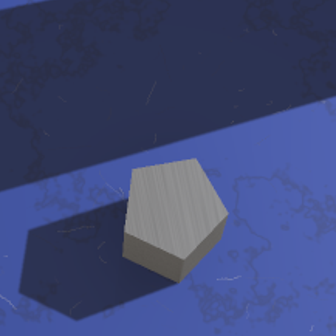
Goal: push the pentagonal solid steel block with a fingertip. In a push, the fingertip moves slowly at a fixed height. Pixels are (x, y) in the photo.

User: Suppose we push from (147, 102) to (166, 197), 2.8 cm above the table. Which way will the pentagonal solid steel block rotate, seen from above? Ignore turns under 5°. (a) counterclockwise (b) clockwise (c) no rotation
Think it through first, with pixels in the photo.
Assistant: In the photo, it goes mostly down.
The center of mass is at (170, 219). Projected to the push's height, it's at (171, 214).
The push's line passes through the center of mass.
Pushing down, through the center of mass, slides it with almost no turn.
Answer: c
